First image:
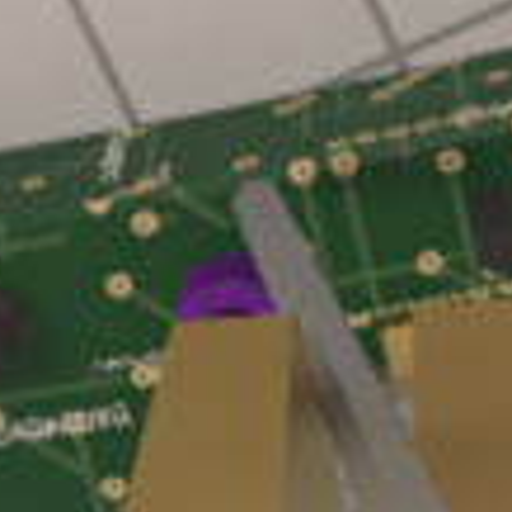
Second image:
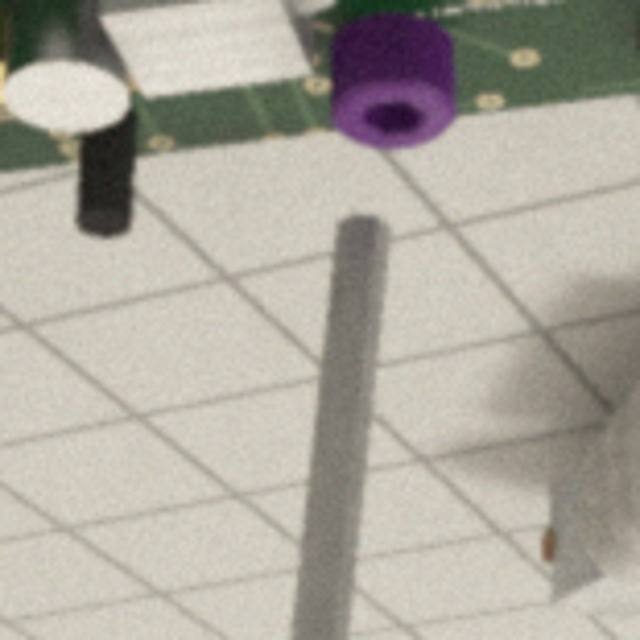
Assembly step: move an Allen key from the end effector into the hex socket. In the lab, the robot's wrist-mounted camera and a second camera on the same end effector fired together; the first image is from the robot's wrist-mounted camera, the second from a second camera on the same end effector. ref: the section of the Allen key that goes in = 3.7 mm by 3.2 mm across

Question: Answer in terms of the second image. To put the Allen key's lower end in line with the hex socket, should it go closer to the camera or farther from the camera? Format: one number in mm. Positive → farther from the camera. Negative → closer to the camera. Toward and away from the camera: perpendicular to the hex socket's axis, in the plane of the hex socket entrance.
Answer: -11
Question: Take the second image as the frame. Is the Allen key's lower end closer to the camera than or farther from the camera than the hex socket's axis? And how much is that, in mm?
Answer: Farther, 11 mm
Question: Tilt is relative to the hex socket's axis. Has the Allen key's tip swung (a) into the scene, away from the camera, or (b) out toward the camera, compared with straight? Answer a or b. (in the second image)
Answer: b
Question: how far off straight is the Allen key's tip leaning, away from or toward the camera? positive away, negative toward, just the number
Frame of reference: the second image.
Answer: -9°
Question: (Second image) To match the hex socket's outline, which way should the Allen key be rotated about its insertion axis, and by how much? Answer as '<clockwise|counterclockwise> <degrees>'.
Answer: counterclockwise 14
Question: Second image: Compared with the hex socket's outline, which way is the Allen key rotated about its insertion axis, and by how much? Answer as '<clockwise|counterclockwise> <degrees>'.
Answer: clockwise 14
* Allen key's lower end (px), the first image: (257,202)
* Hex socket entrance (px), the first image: (233,332)
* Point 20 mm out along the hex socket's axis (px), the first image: (228,458)
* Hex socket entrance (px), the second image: (392,120)
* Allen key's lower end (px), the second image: (364,221)
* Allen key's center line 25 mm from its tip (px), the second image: (325,584)
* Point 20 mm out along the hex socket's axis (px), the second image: (394,403)
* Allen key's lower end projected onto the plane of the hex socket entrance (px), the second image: (364,206)
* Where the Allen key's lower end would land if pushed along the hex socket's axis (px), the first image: (257,196)
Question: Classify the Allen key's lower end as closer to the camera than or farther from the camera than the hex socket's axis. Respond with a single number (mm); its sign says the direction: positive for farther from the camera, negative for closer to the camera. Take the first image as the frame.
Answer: -11
